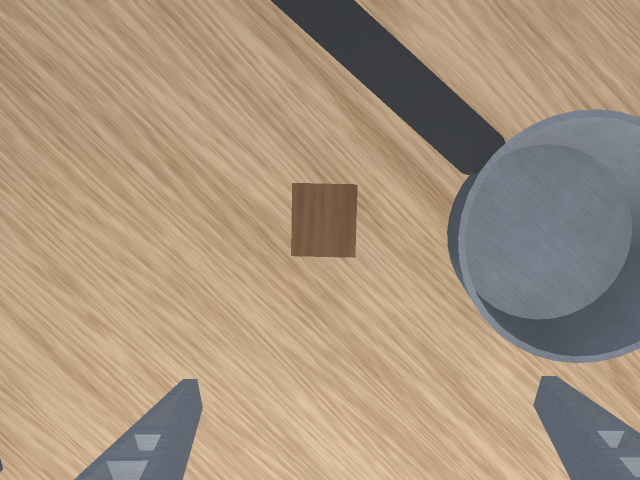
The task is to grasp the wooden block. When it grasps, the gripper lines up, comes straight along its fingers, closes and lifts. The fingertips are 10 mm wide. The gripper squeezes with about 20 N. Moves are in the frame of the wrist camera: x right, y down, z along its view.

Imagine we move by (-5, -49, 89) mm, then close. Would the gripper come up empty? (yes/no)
yes

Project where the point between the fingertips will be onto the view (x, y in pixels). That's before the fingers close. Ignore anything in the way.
(335, 214)

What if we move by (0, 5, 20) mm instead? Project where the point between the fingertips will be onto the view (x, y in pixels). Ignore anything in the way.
(359, 385)

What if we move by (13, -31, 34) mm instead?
(396, 257)

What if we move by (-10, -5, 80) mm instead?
(323, 312)
